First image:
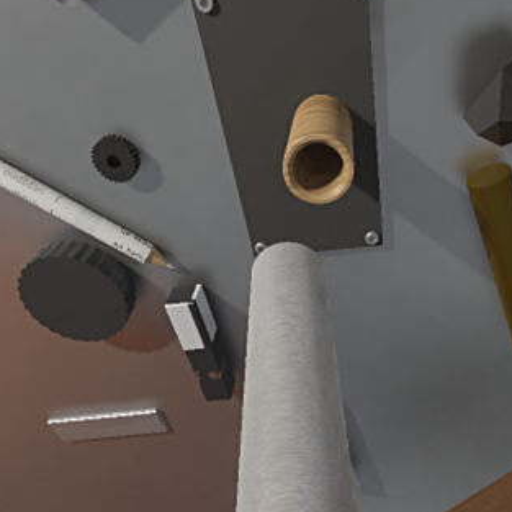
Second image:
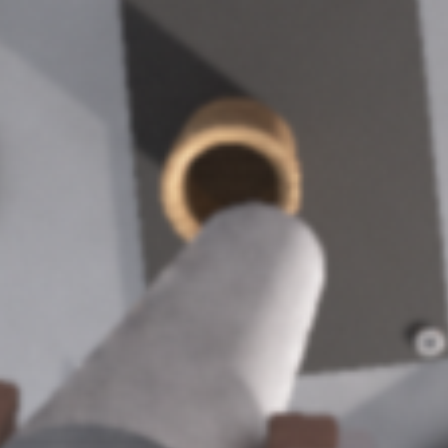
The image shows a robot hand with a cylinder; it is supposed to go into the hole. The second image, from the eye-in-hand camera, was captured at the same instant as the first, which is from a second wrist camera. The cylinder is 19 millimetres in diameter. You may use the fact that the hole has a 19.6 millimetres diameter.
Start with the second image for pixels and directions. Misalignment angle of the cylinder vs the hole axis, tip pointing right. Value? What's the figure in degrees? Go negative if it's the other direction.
6
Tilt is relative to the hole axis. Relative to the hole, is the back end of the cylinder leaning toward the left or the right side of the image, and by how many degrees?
Toward the left side, 6 degrees
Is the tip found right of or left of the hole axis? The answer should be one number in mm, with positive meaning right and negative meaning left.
5.5
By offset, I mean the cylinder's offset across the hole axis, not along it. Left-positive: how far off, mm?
-5.5 mm
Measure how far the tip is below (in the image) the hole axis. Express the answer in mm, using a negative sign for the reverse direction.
-0.3
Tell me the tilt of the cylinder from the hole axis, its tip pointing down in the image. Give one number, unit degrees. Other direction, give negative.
1
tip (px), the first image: (288, 274)
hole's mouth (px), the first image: (318, 170)
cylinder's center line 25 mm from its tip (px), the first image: (290, 334)
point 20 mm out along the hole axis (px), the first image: (316, 193)
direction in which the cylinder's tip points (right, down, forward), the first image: [-0.09, -0.64, 0.76]
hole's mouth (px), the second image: (229, 190)
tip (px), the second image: (255, 267)
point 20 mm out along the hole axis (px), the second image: (226, 207)
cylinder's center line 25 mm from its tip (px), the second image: (232, 308)
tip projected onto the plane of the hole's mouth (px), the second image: (258, 188)
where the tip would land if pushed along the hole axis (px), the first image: (303, 172)
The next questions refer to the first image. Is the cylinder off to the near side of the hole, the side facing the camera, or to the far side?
far
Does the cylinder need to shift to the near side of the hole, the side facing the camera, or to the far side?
near
